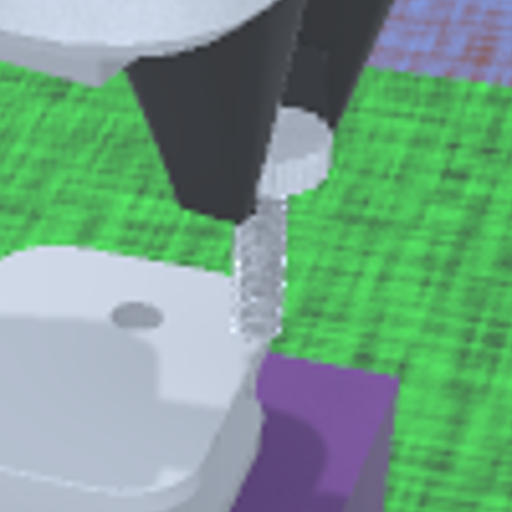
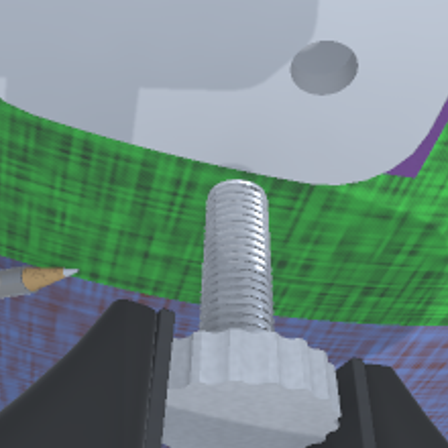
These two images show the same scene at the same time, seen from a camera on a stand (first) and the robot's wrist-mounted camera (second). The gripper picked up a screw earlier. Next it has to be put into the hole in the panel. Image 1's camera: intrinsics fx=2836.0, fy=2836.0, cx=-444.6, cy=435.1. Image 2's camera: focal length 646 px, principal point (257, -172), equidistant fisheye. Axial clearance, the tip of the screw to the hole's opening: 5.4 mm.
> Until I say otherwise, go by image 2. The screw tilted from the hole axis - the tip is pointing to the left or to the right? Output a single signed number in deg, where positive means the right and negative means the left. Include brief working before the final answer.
Tip at (237, 198)
30 mm back along its center line: (236, 394)
If it were straight, that would be at (231, 399)
The difference has a component of 6.1 px to the right
At about 10.39 px/mm, that's 6.1 / 10.39 = 0.6 mm
Its rear end leans asin(0.6 / 30) = 1° that way, so its tip points to the left
Answer: -1

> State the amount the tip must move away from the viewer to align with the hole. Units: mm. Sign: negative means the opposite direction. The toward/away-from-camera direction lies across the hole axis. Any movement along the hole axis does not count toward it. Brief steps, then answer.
Image 2: tip at (237, 198), hole at (324, 68)
Image 1: tip at (256, 328), hole at (136, 316)
Let g be the gap along the axis, d the offset away from image 2's camera, and s the offset to the right in image 2
s ≈ -11.8 mm
In image 2 it looks 15.7 mm out along the axis: 0.58 g + 0.81 d + 0.1 s = 15.7
In image 1 it looks -0.8 mm out along the axis: 0.85 g + 0.05 d + 0.53 s = -0.8
Solving: g = 5.4 mm, d = 17.0 mm
Answer: -17.0

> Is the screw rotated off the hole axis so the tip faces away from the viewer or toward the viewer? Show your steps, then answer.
If it were straight, the screw would be seen about 46° from end-on
It's seen about 44° from end-on
Its rear end leans 46 - 44 = 2° toward the viewer, so its tip points away from the viewer
Answer: Away

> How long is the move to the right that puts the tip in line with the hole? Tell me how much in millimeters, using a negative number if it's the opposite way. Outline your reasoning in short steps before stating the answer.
Tip at (237, 198), hole at (324, 68)
Gap along the axis ≈ 5.4 mm
Pushed straight in, it lands at (238, 171)
Its miss has a component of 91.5 px to the left
Scale that way ≈ 7.73 px/mm
Offset = 91.5 / 7.73 = 11.8 mm
Answer: 11.8

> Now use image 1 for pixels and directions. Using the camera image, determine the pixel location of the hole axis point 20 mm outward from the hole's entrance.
(144, 207)

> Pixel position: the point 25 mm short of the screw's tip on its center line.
(262, 185)

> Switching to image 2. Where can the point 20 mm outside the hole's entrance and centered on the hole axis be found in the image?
(342, 180)

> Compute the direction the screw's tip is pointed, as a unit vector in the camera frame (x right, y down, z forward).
[-0.02, -0.20, 0.98]

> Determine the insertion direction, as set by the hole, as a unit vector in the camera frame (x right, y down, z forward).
[0.00, -0.24, 0.97]

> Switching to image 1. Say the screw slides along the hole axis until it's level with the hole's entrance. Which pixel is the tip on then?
(253, 358)

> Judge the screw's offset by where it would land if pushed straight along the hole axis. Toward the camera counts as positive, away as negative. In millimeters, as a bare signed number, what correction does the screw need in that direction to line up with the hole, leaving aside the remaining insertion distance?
-9.8
